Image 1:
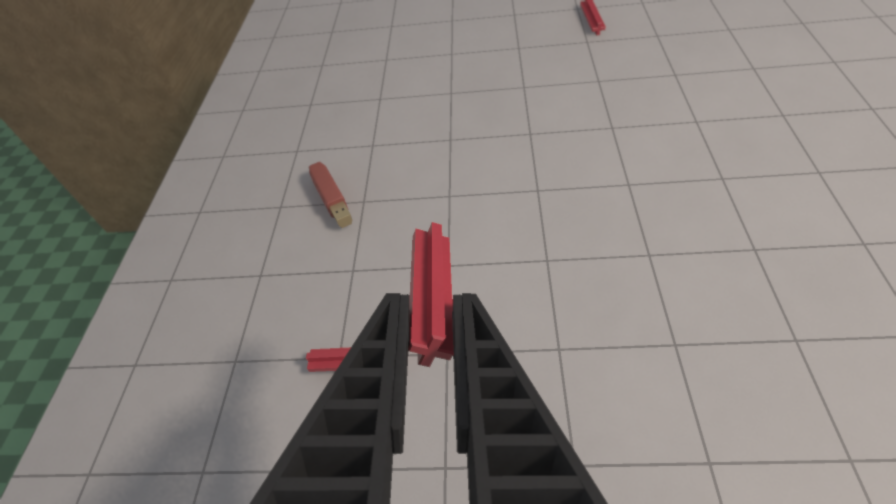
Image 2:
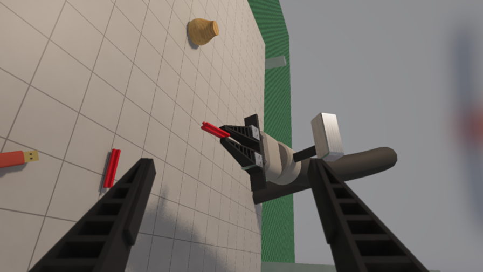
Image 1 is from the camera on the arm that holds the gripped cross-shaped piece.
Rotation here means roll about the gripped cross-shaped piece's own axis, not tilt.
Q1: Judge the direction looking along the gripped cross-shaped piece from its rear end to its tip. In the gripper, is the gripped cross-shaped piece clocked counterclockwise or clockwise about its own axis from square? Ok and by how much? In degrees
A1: Clockwise, 19 deg
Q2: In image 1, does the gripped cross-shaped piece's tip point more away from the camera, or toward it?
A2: Away
